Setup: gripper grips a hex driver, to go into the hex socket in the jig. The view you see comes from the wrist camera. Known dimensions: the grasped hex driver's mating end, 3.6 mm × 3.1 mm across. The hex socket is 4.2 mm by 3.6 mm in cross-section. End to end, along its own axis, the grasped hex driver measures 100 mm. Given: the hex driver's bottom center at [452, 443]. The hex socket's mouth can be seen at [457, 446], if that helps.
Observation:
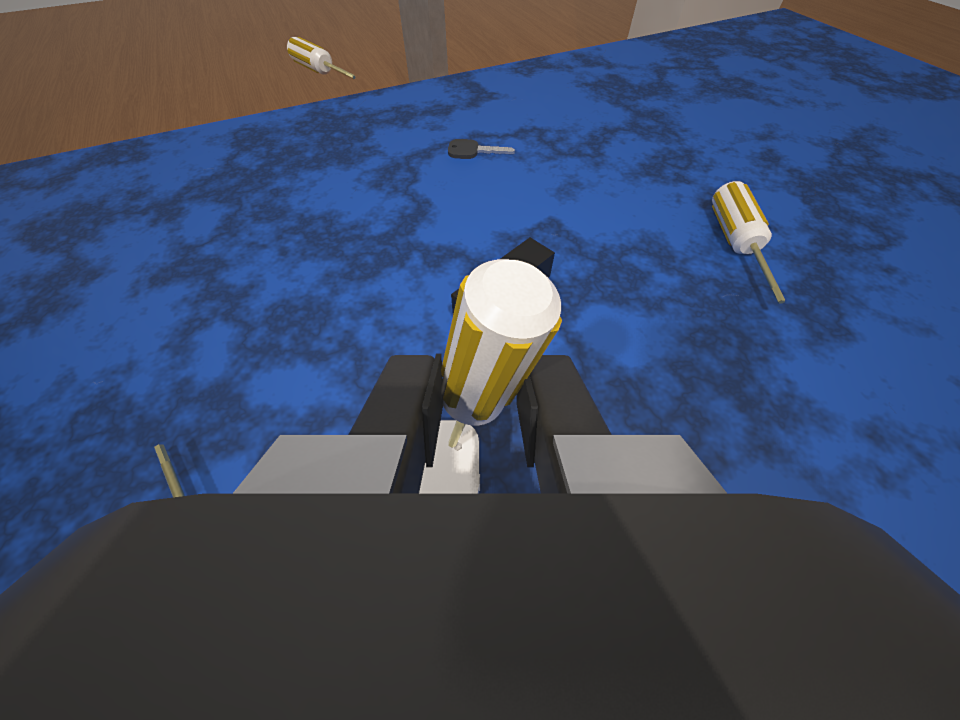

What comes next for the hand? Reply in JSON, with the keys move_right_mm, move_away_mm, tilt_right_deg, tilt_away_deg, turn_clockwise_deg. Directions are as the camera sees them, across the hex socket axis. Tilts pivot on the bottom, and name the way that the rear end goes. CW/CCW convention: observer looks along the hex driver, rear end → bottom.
{"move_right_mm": 2.2, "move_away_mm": 1.2, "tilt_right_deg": -10, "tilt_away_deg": 5, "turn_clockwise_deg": 0}

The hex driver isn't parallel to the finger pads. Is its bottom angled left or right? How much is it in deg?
11.0° left

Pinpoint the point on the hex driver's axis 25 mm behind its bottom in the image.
[461, 422]

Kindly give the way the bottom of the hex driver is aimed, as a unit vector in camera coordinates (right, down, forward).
[-0.19, 0.49, 0.85]

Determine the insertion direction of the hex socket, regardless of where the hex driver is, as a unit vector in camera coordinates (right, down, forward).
[0.00, 0.54, 0.84]

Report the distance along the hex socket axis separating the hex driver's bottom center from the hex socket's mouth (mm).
7

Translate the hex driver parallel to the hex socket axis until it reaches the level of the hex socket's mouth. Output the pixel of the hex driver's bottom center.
[453, 449]
